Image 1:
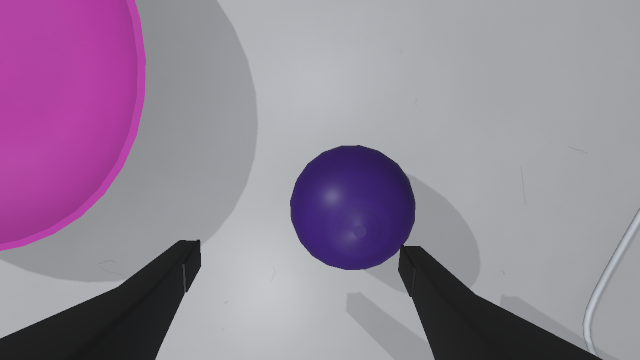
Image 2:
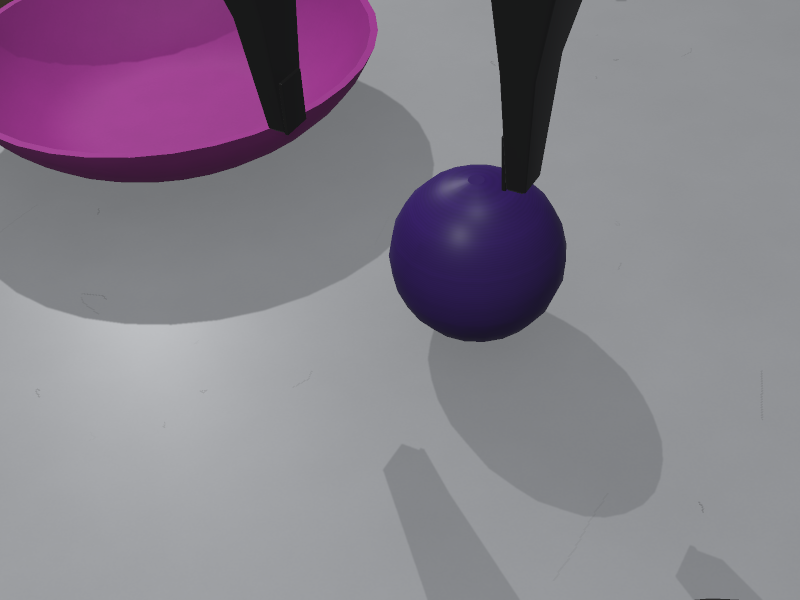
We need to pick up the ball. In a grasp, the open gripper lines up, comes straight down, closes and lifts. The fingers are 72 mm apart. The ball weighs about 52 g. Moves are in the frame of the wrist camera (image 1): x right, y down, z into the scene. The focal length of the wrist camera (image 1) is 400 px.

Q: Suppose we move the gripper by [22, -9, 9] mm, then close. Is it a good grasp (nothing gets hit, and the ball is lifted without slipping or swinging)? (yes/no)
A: no
